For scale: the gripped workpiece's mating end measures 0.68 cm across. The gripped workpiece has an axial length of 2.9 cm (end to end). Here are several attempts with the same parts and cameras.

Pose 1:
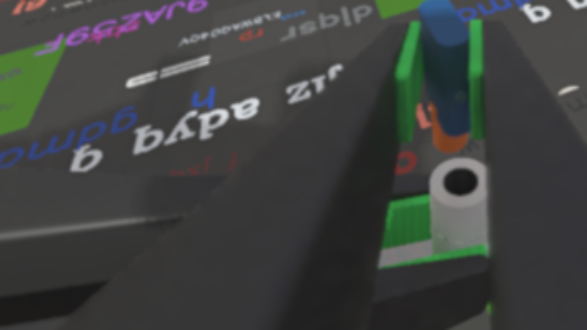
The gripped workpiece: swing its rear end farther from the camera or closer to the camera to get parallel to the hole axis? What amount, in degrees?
farther, 5 degrees

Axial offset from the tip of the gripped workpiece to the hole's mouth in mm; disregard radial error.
9.9 mm

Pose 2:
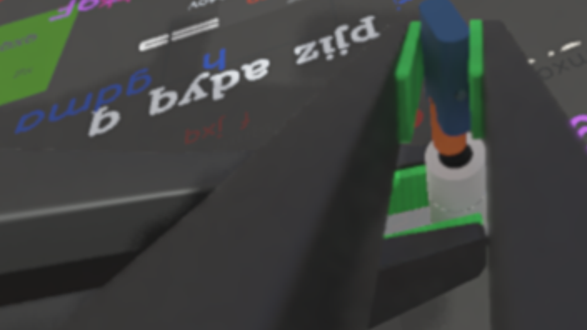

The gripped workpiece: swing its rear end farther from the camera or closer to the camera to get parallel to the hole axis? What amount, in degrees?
closer, 2 degrees

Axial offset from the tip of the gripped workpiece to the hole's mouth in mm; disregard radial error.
7.3 mm

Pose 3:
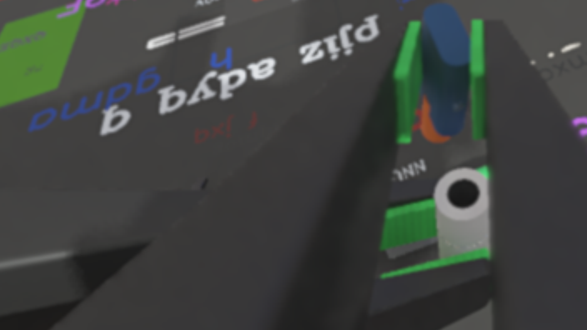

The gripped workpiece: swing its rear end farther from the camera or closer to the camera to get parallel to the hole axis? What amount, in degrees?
farther, 9 degrees

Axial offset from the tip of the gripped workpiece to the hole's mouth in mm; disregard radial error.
19.7 mm

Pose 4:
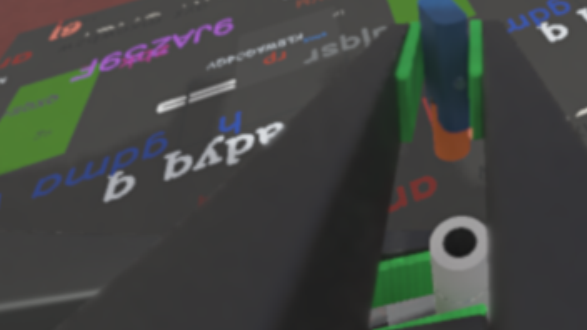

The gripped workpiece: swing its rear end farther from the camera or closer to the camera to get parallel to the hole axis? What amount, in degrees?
closer, 8 degrees

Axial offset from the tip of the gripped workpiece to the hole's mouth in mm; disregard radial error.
26.2 mm

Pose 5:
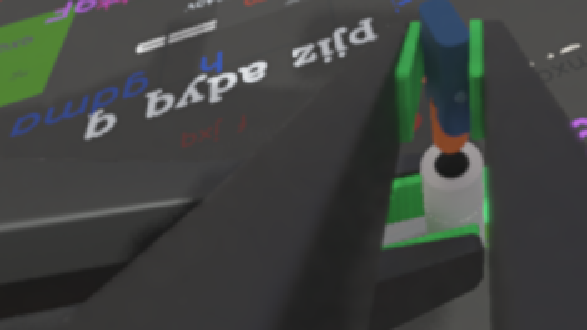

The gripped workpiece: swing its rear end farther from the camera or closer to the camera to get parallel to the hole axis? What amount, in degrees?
0 degrees

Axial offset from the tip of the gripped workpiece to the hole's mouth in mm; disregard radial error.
6.7 mm

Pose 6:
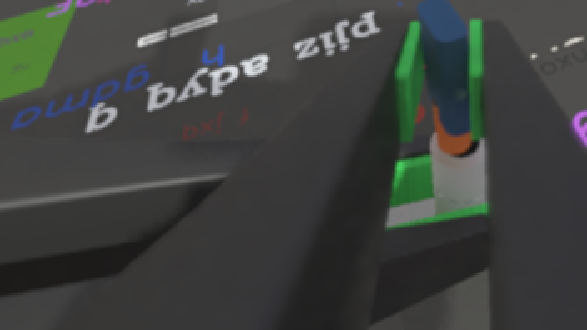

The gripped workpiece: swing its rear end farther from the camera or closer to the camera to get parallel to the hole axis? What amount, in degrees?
closer, 3 degrees

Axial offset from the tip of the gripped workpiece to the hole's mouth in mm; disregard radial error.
1.4 mm
